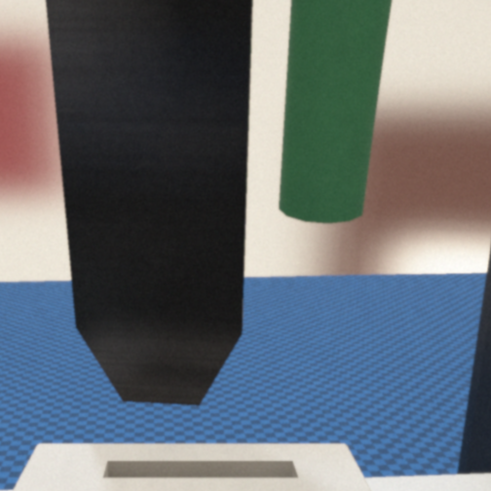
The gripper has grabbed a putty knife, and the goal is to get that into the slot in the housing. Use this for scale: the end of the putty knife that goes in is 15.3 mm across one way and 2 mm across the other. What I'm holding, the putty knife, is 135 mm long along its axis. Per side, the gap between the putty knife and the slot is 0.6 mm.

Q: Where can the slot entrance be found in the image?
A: (200, 469)
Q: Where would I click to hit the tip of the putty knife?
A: (161, 400)
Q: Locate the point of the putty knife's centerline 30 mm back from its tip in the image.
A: (151, 66)
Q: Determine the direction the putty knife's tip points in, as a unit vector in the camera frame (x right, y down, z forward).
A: [0.01, 0.90, 0.44]
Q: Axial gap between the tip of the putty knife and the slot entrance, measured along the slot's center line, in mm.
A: 3.1 mm
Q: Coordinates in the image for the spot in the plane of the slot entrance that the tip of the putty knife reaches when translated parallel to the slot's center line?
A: (162, 430)
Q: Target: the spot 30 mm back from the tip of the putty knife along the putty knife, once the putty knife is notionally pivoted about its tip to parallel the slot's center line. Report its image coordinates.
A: (156, 68)
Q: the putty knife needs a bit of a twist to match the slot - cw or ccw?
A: ccw
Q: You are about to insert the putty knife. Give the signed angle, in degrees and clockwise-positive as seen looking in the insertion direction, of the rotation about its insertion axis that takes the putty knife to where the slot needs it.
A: -6.4°
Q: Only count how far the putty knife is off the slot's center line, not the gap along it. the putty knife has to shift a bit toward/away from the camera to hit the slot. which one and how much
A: toward, 8.4 mm
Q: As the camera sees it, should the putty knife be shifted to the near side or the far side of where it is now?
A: the near side
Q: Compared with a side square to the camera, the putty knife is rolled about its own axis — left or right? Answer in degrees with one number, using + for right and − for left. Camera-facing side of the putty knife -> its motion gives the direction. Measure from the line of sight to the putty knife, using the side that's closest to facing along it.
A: -9.5
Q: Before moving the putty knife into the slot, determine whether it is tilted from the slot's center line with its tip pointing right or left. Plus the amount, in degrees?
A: right, 0.4 degrees
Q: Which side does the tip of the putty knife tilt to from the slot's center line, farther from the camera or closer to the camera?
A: farther
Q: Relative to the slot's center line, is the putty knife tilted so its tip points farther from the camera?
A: yes
